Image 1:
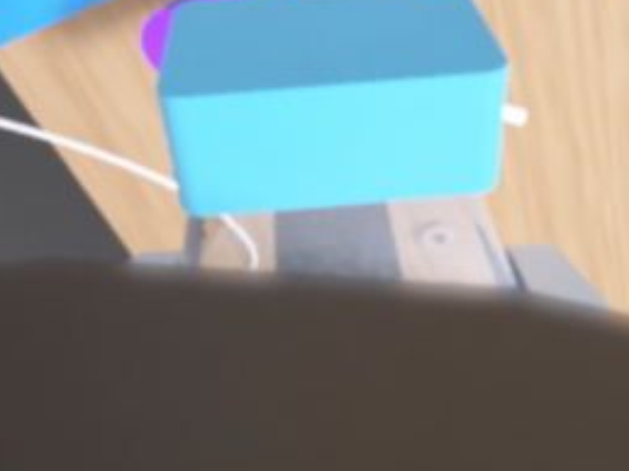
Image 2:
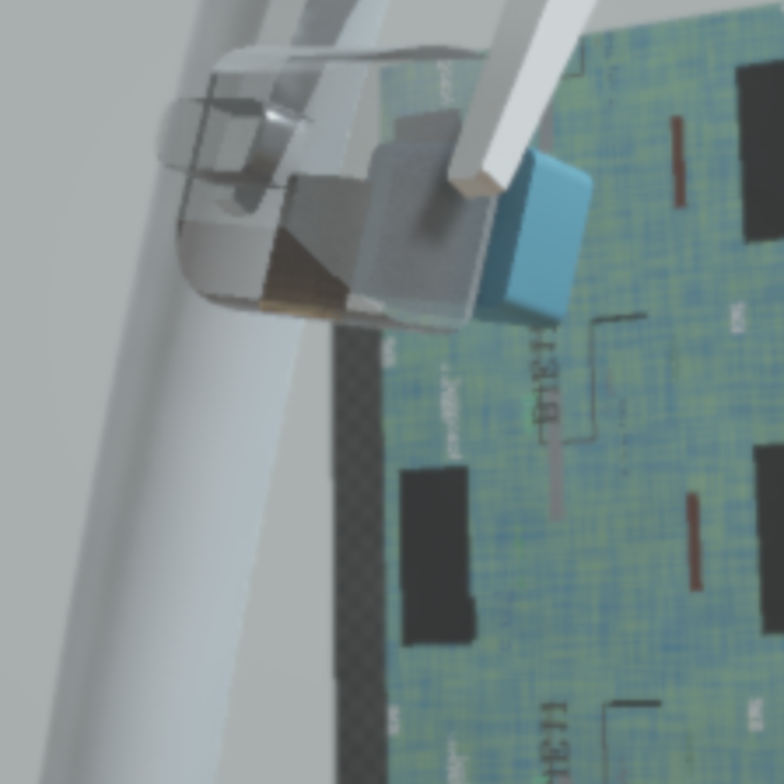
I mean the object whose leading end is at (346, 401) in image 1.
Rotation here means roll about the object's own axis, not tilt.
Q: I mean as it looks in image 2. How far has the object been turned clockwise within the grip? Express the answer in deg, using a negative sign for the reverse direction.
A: 6.3

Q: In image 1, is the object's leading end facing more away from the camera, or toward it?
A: Away

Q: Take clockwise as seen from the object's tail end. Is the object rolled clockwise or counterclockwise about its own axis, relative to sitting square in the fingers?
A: Counterclockwise

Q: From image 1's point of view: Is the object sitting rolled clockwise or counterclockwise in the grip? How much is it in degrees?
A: Counterclockwise, 6.3°

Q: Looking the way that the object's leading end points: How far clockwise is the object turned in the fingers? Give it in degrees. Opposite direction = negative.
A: -6.3
